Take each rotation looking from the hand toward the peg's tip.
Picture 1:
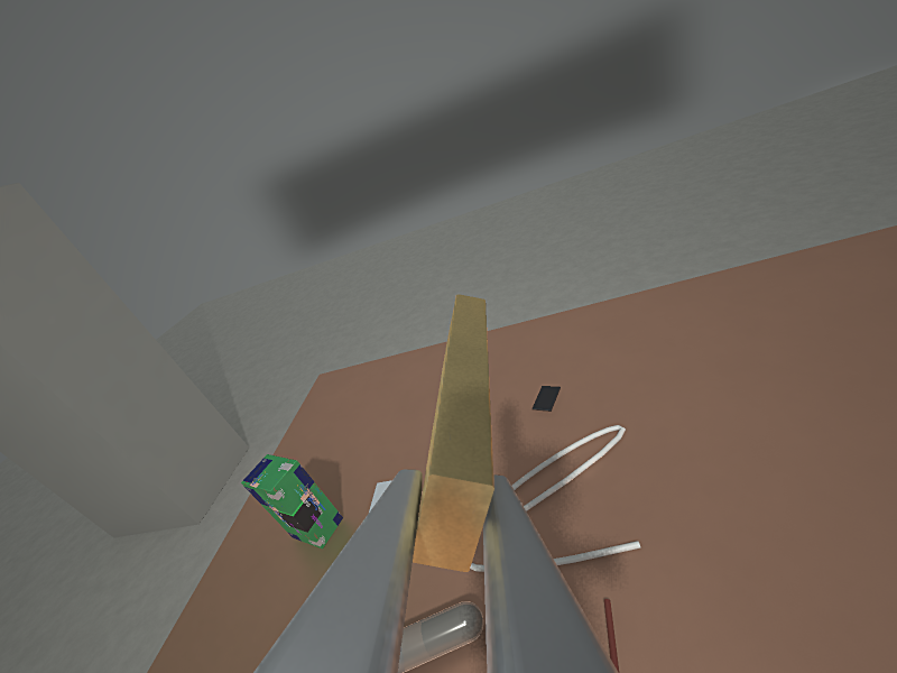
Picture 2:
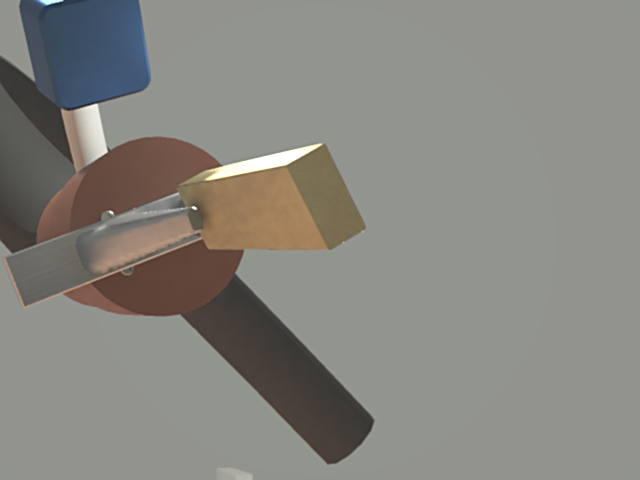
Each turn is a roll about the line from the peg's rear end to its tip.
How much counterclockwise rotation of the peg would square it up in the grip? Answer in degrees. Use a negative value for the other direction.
8

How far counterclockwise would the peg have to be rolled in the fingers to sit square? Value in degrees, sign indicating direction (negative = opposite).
8
